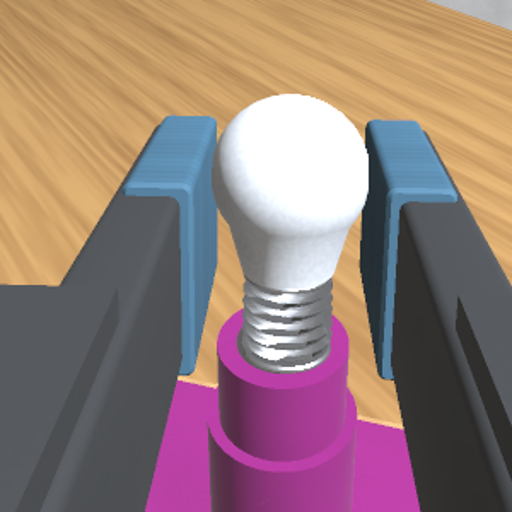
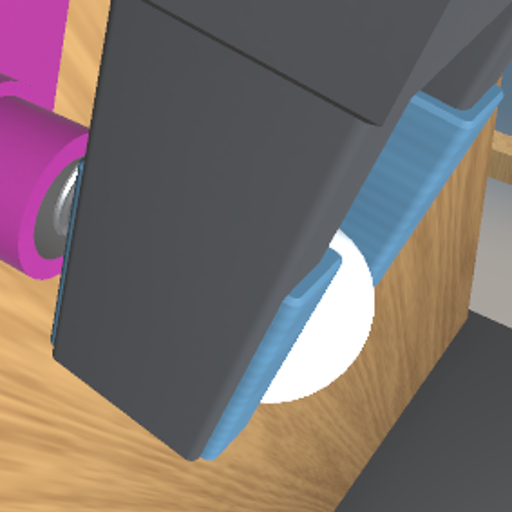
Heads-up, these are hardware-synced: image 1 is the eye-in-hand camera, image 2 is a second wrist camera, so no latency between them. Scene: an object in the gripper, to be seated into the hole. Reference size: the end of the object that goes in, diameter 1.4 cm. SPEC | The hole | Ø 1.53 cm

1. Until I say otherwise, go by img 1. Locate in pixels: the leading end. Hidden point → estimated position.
[286, 349]
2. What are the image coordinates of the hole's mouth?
[283, 340]
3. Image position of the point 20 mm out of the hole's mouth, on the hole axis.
[284, 237]
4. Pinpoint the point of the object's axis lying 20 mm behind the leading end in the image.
[289, 230]
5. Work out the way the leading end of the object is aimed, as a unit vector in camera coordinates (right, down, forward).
[-0.02, 0.97, 0.25]
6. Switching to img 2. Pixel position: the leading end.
[84, 186]
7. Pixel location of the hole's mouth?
[69, 209]
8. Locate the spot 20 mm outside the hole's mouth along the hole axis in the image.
[189, 269]
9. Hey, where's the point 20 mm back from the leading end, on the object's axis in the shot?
[207, 267]
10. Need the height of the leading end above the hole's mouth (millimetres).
3.1
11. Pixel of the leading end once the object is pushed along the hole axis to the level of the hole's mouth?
[66, 177]
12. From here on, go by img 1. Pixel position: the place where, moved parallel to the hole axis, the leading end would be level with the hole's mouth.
[286, 365]
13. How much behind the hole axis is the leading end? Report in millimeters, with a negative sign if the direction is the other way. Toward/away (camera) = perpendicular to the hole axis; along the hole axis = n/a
-5.8
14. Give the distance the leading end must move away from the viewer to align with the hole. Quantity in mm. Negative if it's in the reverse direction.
+5.8
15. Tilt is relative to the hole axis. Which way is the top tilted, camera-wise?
Away from the camera.
